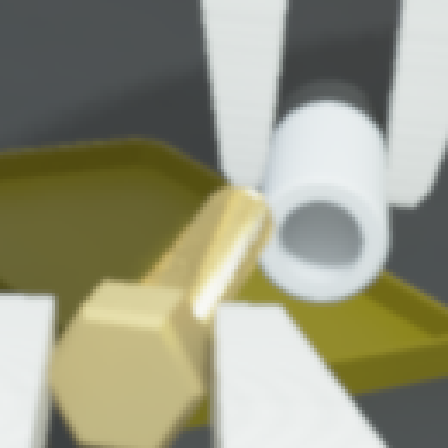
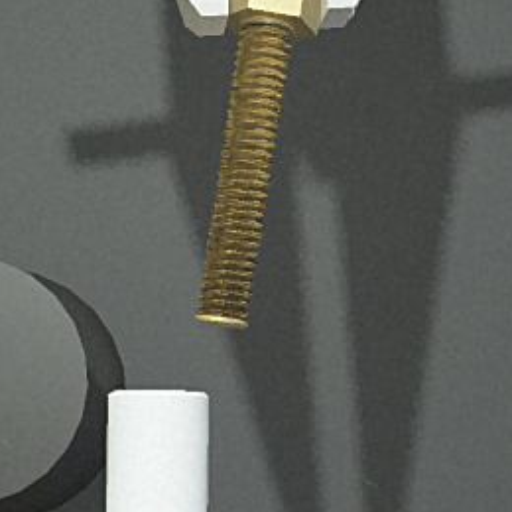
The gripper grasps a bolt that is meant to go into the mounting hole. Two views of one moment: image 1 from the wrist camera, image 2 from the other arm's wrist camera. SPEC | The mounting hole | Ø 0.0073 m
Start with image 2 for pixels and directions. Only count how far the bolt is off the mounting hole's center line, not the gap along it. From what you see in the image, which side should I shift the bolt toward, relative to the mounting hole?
The left

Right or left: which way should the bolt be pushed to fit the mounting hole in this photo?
It should be pushed to the left.

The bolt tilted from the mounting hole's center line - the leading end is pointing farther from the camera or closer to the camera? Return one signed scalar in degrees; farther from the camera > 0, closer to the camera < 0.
2

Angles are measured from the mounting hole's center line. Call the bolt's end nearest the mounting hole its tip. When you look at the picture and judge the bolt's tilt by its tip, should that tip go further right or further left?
The tip should go further right.

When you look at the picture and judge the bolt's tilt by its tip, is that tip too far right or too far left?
The tip is too far left.

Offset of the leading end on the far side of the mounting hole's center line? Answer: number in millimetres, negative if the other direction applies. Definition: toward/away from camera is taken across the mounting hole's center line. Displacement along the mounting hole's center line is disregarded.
-3

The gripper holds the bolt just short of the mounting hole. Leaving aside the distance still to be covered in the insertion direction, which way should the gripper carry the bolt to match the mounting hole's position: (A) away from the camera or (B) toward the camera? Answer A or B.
A
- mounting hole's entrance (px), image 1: (320, 241)
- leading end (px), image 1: (239, 221)
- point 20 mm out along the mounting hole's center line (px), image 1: (313, 329)
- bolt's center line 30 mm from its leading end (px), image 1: (150, 344)
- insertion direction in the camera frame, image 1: [0.13, -0.24, 0.96]
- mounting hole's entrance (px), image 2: (158, 393)
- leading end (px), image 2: (221, 324)
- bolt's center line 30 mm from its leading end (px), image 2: (264, 46)
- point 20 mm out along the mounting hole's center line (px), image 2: (161, 212)
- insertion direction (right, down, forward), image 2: [-0.02, 1.00, 0.00]
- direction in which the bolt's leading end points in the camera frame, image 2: [-0.15, 0.99, 0.03]
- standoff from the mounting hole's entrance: 7 mm
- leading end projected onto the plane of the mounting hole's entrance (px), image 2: (220, 392)
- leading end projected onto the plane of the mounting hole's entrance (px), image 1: (245, 193)

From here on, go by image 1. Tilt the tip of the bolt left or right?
Left
